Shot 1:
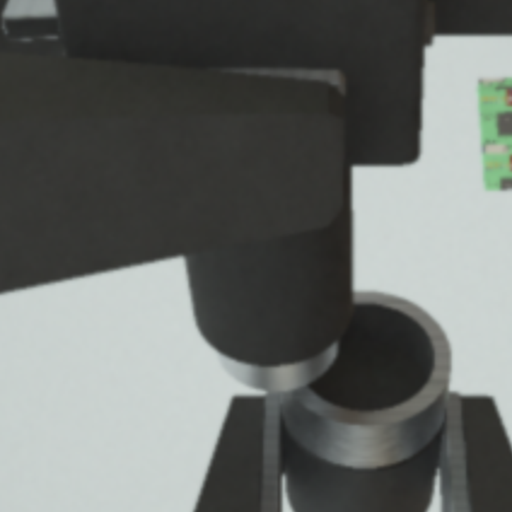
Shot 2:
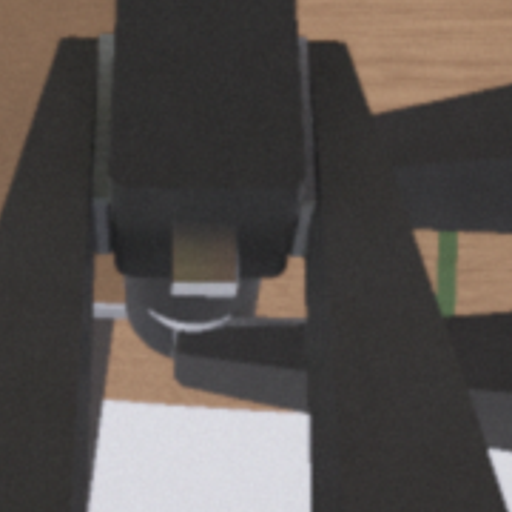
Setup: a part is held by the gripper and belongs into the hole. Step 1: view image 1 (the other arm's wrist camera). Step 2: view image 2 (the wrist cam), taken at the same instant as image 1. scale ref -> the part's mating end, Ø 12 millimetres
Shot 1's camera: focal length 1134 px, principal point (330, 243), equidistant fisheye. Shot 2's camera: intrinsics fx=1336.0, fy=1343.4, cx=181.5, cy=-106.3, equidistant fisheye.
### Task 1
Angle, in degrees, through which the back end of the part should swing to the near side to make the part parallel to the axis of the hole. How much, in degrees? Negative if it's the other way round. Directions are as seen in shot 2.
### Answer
-1.4
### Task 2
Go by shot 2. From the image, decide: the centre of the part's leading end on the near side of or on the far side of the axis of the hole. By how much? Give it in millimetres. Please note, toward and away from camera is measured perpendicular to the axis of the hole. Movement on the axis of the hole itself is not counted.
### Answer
Near side, 9 mm
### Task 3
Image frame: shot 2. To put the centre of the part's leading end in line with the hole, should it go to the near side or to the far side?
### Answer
Far side
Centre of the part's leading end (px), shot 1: (277, 345)
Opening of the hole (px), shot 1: (365, 355)
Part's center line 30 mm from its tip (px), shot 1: (256, 101)
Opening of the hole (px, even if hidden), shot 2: (196, 217)
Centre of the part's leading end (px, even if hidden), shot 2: (192, 282)
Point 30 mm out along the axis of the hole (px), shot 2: (205, 70)
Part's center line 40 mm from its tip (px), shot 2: (204, 91)
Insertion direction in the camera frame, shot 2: [-0.02, 0.67, 0.75]
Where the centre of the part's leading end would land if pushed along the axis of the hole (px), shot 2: (192, 285)
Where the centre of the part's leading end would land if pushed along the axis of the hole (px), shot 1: (277, 351)
